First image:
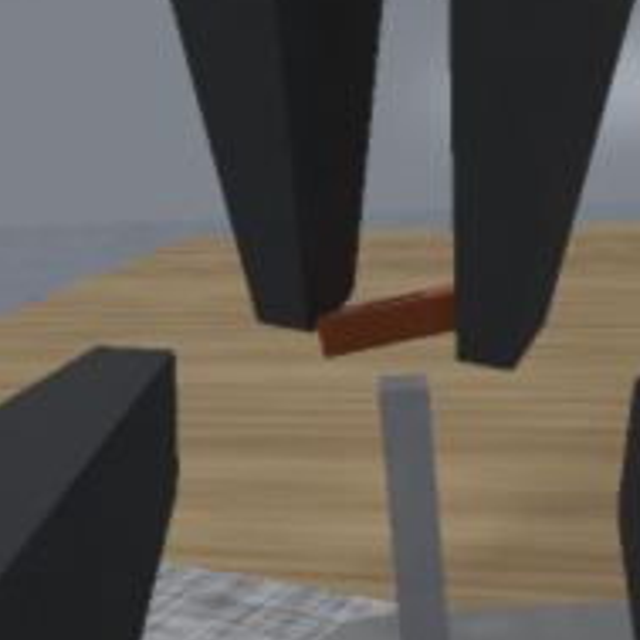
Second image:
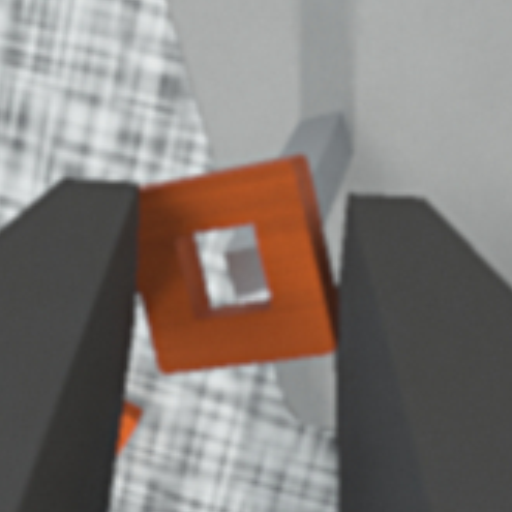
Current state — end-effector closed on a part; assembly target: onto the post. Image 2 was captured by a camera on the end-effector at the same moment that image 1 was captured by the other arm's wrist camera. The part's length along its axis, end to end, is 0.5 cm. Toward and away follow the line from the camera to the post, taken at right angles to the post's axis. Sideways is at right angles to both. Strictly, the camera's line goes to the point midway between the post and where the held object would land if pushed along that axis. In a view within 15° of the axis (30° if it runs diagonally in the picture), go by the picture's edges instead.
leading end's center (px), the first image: (400, 336)
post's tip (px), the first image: (403, 381)
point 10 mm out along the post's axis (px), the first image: (396, 301)
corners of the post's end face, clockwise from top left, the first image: (379, 376), (427, 373), (428, 386), (377, 390)
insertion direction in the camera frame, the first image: [0.09, 0.97, 0.21]
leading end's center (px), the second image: (240, 261)
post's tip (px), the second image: (259, 275)
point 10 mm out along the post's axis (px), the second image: (239, 315)
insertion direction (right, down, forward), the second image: [0.23, -0.26, 0.94]
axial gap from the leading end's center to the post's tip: 5 mm
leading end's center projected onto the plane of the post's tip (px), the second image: (250, 243)
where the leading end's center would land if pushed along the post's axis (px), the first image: (403, 374)

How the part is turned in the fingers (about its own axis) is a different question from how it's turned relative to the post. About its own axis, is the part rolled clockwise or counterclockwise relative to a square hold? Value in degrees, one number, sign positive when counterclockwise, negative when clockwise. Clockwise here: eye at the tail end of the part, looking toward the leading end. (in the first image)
17.5

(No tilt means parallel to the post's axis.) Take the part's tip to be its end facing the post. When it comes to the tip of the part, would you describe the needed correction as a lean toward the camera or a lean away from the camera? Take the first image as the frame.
Away

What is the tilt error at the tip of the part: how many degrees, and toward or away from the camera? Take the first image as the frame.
9.0° toward the camera

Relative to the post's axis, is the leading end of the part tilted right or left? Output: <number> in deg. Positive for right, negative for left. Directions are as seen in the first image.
7.6

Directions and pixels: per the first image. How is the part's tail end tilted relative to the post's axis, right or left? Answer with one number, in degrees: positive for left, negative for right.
7.6

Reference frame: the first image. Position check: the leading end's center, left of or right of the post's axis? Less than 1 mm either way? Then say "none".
none

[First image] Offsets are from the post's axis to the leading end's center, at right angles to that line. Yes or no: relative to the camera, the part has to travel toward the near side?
Yes

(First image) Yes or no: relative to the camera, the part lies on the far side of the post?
Yes

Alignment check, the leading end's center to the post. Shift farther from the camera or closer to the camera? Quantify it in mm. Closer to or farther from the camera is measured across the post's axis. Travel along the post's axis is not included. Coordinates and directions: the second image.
3 mm farther

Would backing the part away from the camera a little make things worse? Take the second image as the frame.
No
